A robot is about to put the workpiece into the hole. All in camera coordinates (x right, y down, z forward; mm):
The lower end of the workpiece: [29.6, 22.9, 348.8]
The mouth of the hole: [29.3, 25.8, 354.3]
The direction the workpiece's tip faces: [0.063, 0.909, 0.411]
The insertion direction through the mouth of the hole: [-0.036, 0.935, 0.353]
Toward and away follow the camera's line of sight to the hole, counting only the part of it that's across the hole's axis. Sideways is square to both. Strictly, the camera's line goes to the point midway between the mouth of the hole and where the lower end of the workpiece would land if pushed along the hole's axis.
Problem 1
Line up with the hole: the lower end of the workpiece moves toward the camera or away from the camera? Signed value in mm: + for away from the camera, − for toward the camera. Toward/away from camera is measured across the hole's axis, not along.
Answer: 4.1
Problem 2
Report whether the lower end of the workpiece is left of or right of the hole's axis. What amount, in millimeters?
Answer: Right, 0.5 mm
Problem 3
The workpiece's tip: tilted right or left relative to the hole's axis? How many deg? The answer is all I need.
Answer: Right, 5°
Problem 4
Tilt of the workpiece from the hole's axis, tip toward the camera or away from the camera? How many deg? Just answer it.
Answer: Away, 4°
